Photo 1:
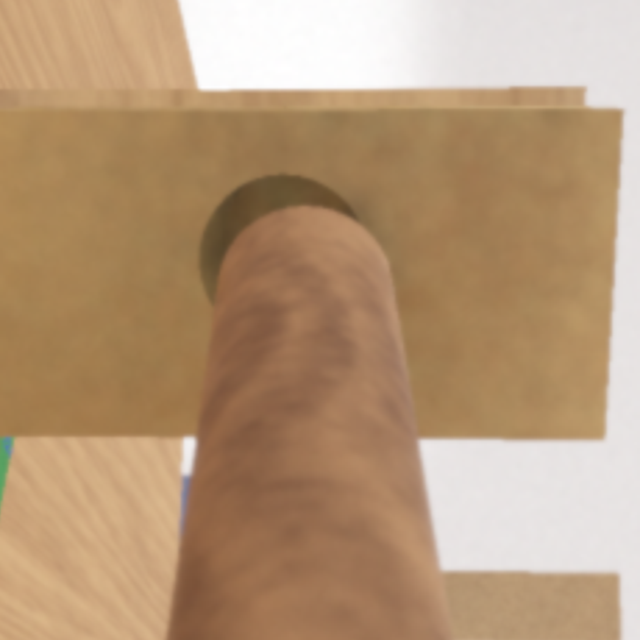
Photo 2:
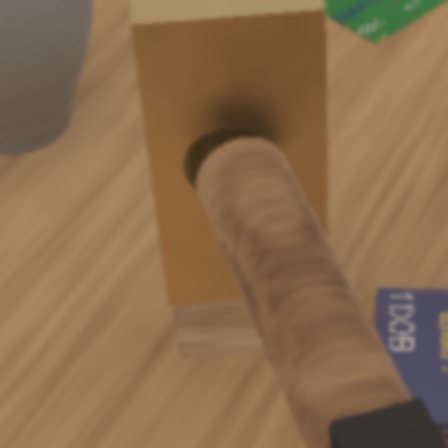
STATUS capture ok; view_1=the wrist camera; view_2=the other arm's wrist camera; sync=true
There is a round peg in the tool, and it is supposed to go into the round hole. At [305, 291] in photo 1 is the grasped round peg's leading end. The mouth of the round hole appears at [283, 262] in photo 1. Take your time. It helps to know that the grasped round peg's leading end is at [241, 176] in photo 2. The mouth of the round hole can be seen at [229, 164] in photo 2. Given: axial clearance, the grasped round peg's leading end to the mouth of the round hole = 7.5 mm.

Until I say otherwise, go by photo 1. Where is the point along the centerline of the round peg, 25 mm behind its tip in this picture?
[306, 380]

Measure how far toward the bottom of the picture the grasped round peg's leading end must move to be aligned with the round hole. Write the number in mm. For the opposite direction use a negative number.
-2.5

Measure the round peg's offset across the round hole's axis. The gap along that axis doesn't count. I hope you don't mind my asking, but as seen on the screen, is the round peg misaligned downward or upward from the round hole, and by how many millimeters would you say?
Downward, 2.5 mm

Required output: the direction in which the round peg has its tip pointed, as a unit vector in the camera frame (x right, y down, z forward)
[-0.01, -0.48, 0.87]

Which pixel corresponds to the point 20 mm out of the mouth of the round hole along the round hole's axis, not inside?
[270, 283]

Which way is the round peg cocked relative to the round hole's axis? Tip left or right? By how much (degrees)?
3° left

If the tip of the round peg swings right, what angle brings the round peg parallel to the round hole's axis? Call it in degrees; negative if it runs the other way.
3

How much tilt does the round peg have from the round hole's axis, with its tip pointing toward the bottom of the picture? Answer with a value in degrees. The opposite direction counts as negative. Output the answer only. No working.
-13

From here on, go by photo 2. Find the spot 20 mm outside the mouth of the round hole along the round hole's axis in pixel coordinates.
[234, 227]

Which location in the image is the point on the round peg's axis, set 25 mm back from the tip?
[276, 249]

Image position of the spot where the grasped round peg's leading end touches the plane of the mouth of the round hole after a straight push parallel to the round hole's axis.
[239, 153]

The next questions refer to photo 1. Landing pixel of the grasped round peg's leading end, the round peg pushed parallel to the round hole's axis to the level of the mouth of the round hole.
[308, 282]

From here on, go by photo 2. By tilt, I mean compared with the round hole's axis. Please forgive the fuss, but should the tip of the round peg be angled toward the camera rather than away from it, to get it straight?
Yes
